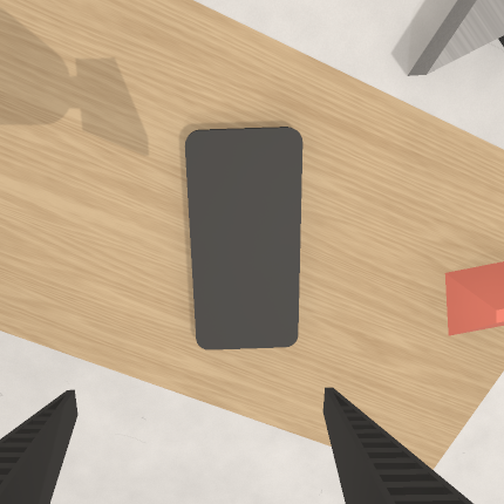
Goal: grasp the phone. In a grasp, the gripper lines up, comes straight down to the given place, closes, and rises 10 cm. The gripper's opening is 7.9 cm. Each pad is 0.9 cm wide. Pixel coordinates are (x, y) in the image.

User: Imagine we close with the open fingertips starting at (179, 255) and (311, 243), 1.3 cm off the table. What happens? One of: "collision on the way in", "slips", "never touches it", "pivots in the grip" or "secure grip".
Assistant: never touches it
